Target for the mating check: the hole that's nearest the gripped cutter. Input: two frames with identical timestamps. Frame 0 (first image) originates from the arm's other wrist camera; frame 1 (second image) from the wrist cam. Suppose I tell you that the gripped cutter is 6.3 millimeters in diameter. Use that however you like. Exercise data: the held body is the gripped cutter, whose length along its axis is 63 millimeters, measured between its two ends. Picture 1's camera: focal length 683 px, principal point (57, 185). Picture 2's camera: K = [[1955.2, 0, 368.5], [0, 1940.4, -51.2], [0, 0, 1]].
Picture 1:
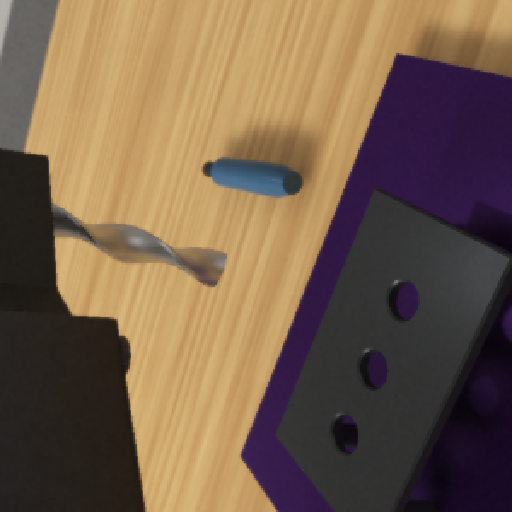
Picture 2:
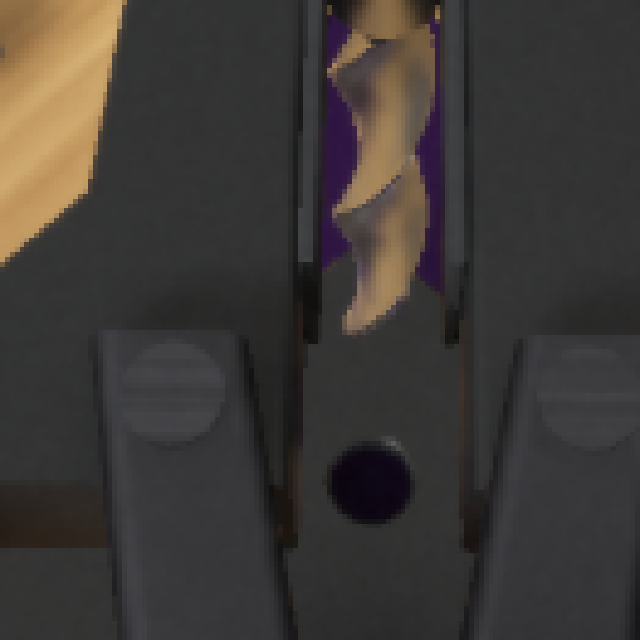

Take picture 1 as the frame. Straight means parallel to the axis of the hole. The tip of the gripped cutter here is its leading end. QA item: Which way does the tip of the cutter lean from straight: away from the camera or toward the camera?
The tip leans 2.6° toward the camera.
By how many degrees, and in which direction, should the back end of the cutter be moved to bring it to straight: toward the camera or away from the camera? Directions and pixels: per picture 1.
2.6°, toward the camera
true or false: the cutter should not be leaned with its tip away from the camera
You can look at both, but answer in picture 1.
false
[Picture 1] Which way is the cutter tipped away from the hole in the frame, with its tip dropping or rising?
dropping
